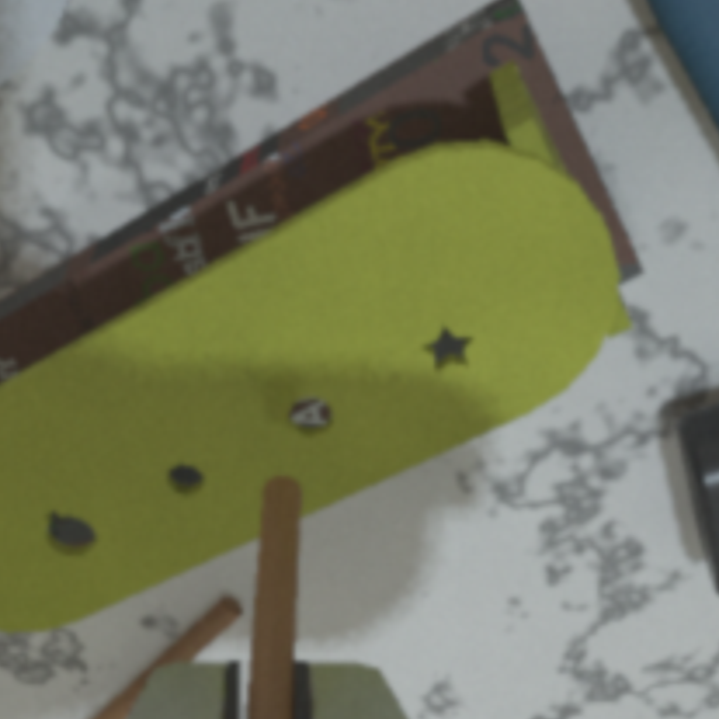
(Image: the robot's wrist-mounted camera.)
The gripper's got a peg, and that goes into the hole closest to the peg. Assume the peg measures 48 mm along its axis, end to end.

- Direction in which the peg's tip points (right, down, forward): [0.05, -0.65, 0.76]

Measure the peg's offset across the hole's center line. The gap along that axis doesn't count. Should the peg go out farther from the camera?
No
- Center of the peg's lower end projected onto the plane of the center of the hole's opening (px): (286, 429)
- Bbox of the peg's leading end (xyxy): [263, 473, 301, 505]
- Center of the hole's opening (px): (310, 417)
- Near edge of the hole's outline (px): (311, 398)

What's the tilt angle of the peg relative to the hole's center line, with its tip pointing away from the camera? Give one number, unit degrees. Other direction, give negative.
0

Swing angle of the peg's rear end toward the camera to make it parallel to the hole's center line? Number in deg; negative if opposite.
0
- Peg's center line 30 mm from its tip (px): (271, 675)
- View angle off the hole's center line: 34 deg

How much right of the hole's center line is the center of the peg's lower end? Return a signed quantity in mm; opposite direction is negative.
-3

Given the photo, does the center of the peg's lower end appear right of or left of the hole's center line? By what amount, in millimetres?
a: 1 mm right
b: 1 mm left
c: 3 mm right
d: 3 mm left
d
